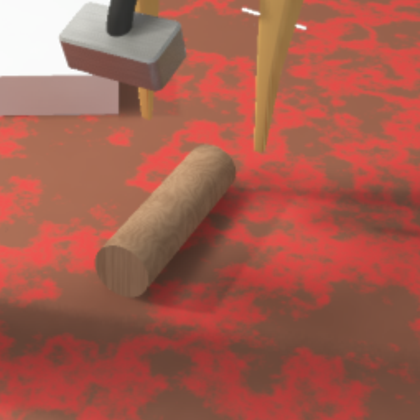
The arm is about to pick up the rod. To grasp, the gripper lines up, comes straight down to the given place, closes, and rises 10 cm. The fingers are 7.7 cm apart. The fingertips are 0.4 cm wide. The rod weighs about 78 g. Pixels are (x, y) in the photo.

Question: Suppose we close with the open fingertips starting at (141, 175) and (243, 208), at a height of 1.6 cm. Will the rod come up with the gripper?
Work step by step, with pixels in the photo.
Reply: Way in: clear.
The fingers overlap it by 1.9 cm from their tips.
Width at the pads: 3.5 cm
Once gripped, the pads press on it about 5° from head-on.
Weight: about 78 g
Center of mass: (170, 215), 3.4 cm horizontally from the middle of where it's gripped
The pads can hold that.
Answer: Yes.
